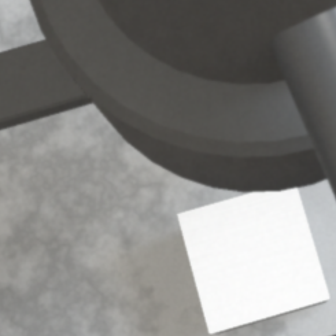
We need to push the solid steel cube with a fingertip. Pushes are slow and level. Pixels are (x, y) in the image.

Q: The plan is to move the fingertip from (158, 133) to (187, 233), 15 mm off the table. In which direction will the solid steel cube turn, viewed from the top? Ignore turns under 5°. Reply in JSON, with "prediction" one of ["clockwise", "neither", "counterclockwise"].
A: {"prediction": "counterclockwise"}
